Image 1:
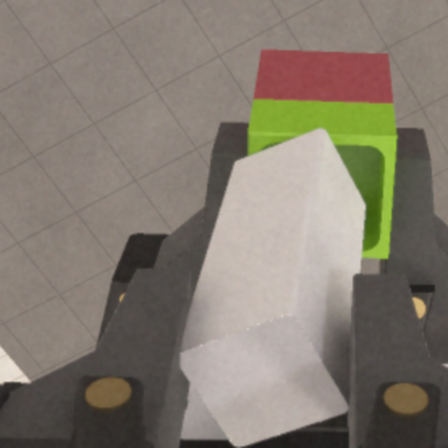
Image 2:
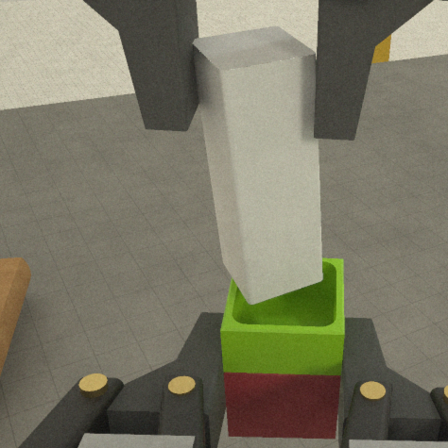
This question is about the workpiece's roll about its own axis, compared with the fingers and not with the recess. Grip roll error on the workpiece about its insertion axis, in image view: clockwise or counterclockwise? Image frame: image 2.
counterclockwise
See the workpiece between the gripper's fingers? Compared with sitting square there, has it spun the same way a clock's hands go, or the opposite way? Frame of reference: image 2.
It has spun the opposite way to a clock's hands, by 28°.
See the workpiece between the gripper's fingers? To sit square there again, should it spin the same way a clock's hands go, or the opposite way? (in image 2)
It should spin the same way as a clock's hands, by 28°.
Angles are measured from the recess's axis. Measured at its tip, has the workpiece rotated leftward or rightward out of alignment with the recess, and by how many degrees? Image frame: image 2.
Rightward, 4°
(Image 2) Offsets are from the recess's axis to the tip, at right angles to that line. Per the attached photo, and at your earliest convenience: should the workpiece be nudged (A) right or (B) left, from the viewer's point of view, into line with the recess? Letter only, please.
A
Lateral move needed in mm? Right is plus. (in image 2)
3.0 mm
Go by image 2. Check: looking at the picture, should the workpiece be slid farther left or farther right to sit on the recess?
Farther right
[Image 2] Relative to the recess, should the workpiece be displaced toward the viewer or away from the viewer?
Toward the viewer
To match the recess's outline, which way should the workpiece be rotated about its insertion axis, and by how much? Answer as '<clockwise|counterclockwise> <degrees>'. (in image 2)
clockwise 28
